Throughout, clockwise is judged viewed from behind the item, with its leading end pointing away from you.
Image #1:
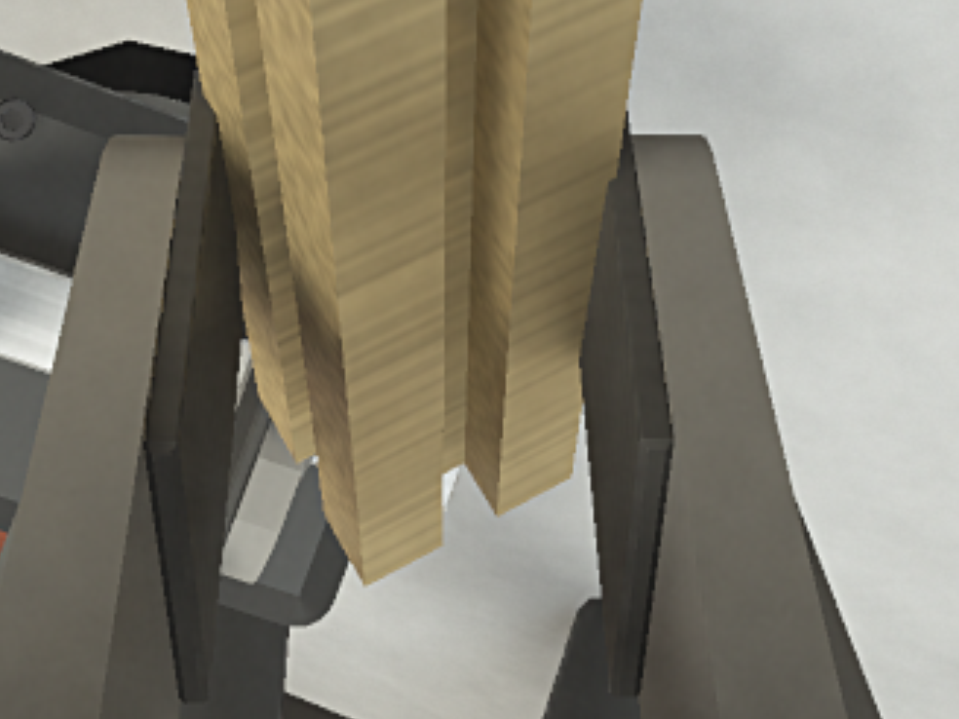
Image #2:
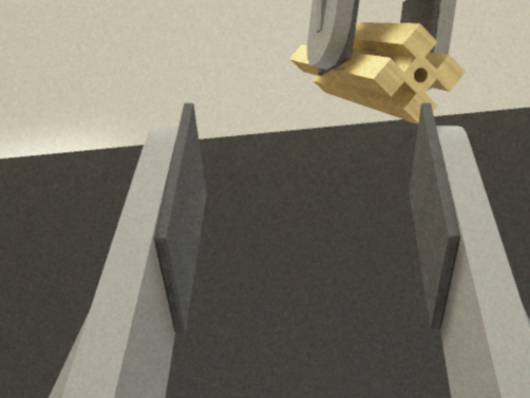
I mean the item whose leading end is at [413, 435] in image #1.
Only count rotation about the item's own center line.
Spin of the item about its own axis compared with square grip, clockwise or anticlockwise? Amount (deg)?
Anticlockwise, 28°

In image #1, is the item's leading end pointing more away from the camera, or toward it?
Away
